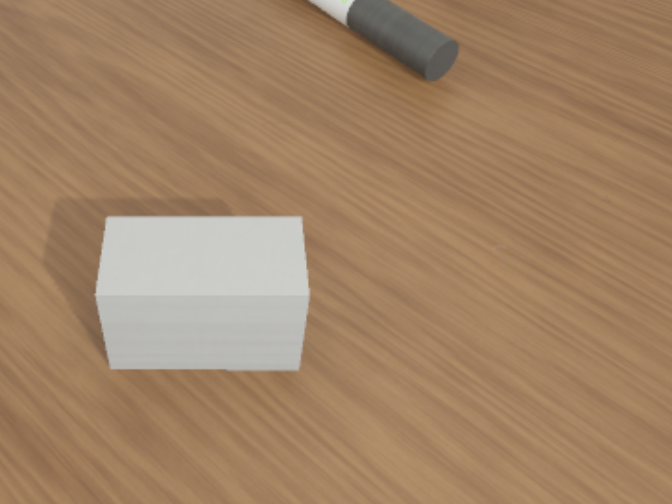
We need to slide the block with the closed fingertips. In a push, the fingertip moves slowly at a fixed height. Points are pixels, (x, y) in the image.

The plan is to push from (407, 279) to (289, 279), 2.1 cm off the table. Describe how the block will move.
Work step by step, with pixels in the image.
In the image, it goes mostly left.
The center of mass is at (204, 294). Projected to the push's height, it's at (203, 280).
The push's line passes through the center of mass.
Pushing left, through the center of mass, slides it with almost no turn.
Answer: It slides along with almost no turn.
